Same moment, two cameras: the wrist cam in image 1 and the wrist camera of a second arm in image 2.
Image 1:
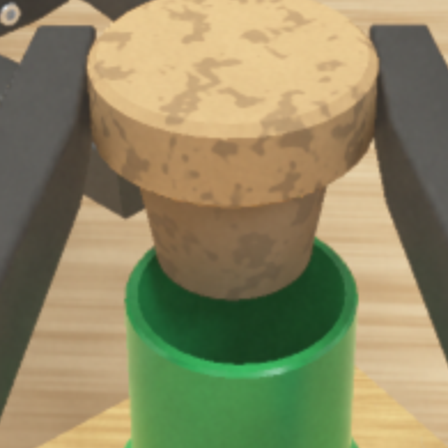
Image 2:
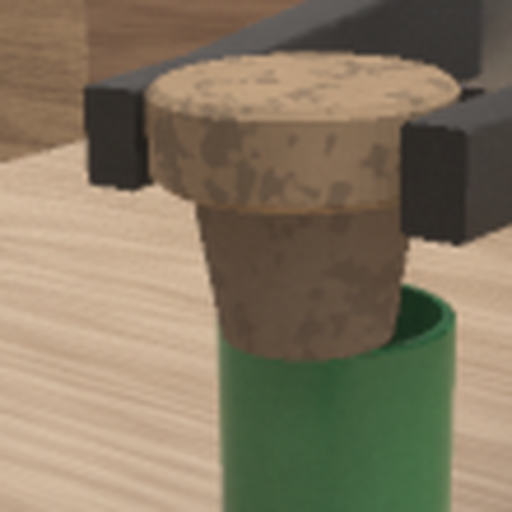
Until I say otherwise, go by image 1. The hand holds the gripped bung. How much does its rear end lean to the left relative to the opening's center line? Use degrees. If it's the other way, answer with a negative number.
0

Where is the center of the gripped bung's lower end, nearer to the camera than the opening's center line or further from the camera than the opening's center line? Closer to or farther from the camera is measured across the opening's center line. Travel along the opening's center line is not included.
Further

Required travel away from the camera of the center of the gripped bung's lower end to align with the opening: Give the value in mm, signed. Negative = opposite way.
-6.9

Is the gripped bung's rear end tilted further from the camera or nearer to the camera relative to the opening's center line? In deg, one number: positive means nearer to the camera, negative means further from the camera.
0

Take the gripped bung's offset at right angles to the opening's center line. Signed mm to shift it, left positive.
-0.8 mm

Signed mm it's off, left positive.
0.8 mm
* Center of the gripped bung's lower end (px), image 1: (233, 246)
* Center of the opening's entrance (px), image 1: (241, 288)
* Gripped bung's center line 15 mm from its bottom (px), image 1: (233, 137)
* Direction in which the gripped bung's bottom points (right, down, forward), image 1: [0.00, 0.91, 0.41]
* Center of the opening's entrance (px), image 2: (336, 311)
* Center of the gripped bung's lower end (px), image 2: (306, 329)
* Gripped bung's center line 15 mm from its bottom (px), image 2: (305, 188)
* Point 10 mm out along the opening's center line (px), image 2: (335, 221)
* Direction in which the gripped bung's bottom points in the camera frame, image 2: [0.06, 0.92, 0.38]
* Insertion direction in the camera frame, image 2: [0.06, 0.93, 0.37]
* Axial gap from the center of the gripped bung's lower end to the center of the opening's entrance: 0.2 mm
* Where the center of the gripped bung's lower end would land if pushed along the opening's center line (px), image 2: (307, 331)
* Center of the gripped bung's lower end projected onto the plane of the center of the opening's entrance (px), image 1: (233, 247)
